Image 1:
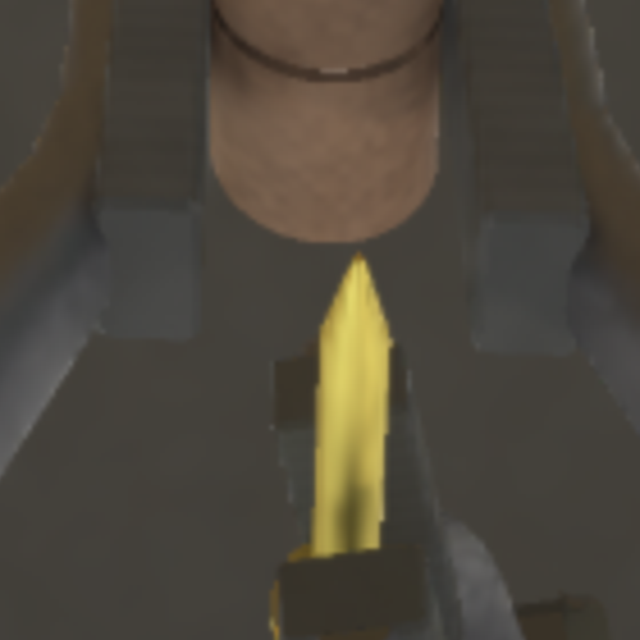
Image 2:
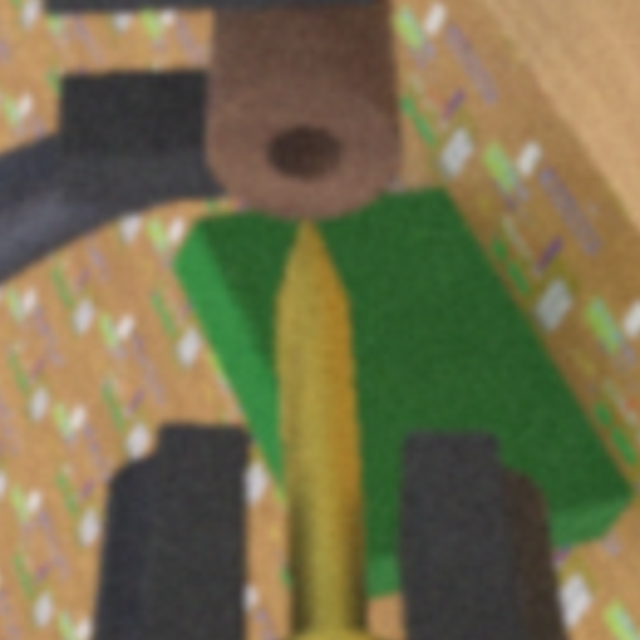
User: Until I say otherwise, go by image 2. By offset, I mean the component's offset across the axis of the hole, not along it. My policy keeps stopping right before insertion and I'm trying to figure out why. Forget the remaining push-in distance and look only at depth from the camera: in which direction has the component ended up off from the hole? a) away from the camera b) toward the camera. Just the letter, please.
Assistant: b
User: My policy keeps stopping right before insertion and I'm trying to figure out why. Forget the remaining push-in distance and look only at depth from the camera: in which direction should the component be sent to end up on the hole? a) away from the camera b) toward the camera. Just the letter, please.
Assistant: a
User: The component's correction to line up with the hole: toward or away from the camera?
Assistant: Away
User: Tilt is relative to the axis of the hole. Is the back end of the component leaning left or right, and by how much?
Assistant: Right, 2°
